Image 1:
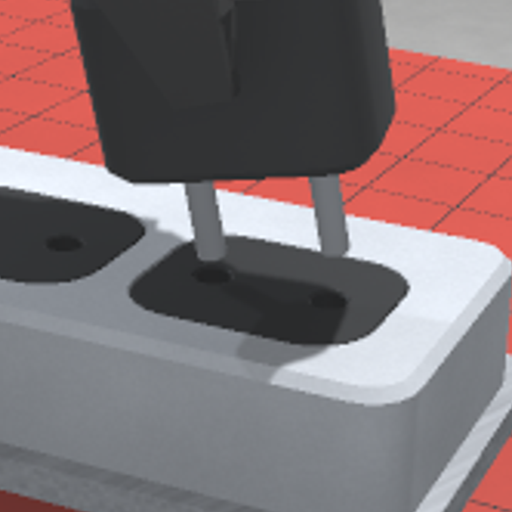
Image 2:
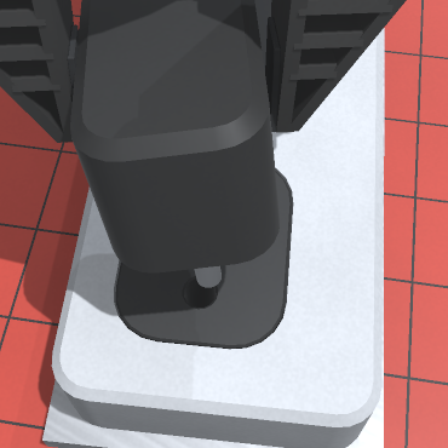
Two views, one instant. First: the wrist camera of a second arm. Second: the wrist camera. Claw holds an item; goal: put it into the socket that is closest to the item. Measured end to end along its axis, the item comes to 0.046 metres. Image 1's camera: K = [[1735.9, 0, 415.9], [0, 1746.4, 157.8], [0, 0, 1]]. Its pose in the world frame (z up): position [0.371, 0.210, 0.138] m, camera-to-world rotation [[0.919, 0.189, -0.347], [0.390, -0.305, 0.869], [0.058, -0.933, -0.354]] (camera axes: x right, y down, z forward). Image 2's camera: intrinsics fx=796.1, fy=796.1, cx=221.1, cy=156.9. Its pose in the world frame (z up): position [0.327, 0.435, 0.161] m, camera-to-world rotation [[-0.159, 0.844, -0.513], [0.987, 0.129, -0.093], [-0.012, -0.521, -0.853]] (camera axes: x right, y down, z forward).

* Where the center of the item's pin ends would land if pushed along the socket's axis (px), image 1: (273, 286)
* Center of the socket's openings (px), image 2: (206, 244)
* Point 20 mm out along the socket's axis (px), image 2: (202, 191)
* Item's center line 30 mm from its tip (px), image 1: (239, 66)
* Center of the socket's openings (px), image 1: (270, 286)
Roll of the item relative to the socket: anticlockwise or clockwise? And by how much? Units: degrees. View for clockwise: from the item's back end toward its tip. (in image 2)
Anticlockwise, 10°
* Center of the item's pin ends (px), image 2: (206, 233)
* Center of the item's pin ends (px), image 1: (274, 255)
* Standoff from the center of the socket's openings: 5.1 mm
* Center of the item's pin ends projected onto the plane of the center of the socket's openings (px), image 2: (207, 245)
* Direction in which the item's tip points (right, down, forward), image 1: [0.13, 0.91, 0.40]
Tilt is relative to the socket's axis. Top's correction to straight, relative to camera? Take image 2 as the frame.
10° toward the camera.
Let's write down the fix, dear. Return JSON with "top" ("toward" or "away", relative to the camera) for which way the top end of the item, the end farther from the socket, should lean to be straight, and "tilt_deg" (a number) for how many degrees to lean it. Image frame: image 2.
{"top": "toward", "tilt_deg": 10}
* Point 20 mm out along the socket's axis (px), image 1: (274, 161)
